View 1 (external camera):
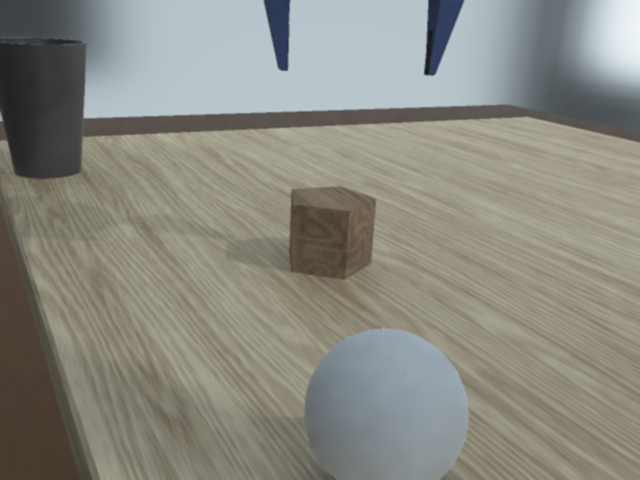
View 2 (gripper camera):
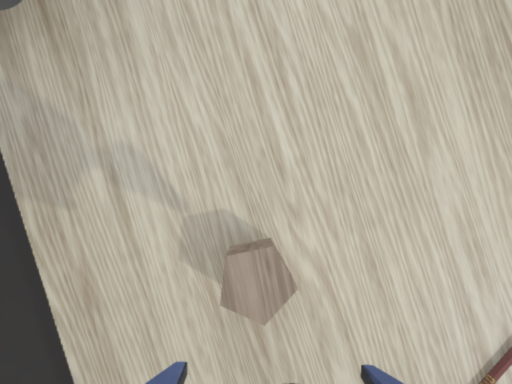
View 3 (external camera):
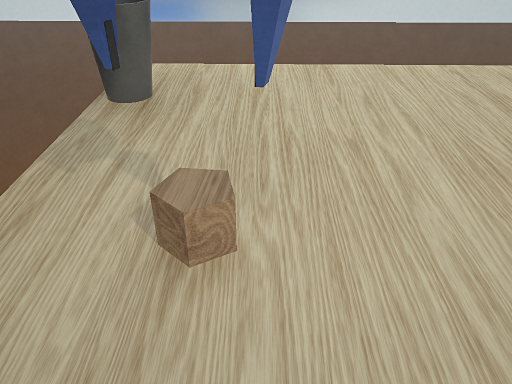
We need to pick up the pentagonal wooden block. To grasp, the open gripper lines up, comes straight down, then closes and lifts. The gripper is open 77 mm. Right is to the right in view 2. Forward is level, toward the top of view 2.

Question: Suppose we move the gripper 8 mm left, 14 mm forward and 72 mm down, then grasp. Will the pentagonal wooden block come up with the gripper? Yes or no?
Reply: No

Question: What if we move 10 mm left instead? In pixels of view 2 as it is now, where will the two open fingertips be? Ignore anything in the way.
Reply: (164, 368) and (337, 371)
